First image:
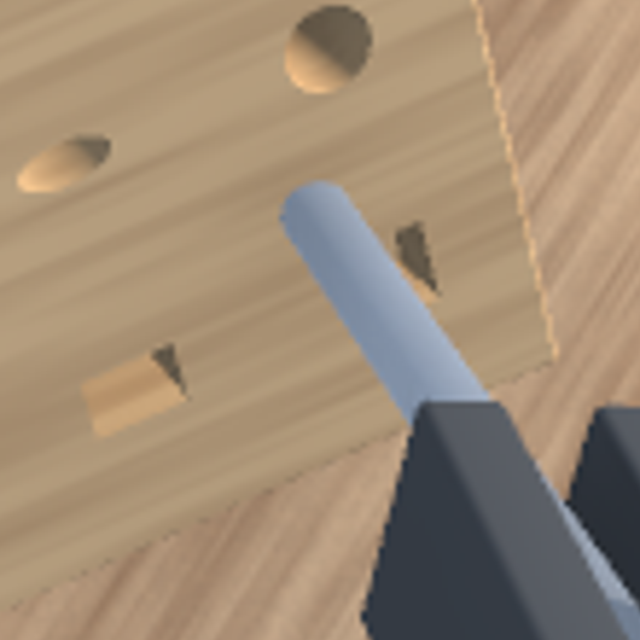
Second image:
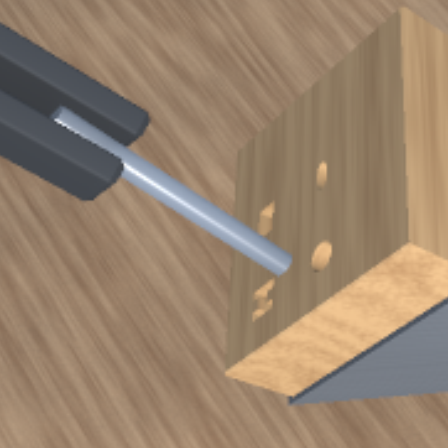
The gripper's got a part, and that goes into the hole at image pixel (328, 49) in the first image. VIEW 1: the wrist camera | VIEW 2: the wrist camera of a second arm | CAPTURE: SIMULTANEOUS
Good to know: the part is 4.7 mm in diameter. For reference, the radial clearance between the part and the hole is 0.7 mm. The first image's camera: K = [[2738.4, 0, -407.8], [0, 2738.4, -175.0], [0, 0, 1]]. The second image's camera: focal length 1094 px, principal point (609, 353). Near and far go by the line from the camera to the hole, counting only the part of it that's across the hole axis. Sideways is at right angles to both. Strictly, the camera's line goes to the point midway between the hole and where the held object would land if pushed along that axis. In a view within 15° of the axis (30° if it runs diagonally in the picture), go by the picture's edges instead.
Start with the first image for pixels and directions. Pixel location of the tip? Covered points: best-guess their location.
(315, 213)

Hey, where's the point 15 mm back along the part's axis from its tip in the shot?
(391, 325)

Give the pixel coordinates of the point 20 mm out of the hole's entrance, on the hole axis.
(493, 188)

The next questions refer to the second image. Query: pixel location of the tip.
(284, 264)

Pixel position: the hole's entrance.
(321, 256)

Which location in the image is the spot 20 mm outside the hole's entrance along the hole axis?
(223, 215)

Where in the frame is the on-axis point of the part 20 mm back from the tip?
(194, 207)

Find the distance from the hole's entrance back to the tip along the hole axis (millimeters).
1

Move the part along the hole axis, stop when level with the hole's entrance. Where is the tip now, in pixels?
(286, 265)

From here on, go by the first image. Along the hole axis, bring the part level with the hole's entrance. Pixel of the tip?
(311, 209)

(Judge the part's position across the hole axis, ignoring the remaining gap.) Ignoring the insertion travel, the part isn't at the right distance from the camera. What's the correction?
Bring it closer to the camera.

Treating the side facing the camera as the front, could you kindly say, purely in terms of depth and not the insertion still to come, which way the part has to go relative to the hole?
Toward the front

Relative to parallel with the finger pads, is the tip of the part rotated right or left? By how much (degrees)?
0°

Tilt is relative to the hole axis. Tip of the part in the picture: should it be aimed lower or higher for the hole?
lower

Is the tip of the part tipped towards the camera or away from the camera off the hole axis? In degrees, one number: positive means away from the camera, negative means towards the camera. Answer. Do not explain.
8

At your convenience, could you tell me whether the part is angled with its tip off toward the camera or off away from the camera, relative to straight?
Away
